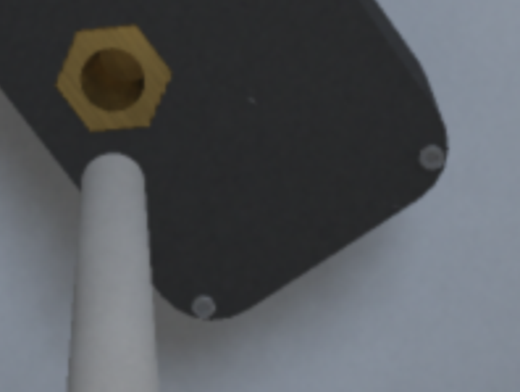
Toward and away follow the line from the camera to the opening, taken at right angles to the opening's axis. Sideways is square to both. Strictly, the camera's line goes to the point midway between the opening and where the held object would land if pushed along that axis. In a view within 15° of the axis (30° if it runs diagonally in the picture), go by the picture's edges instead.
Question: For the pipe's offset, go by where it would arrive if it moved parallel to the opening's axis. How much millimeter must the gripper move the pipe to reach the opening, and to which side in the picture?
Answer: 8.0 mm to the left

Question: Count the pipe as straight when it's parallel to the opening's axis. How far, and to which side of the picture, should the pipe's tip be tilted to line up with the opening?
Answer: 7° to the right

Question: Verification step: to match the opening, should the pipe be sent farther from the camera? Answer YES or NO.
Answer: NO
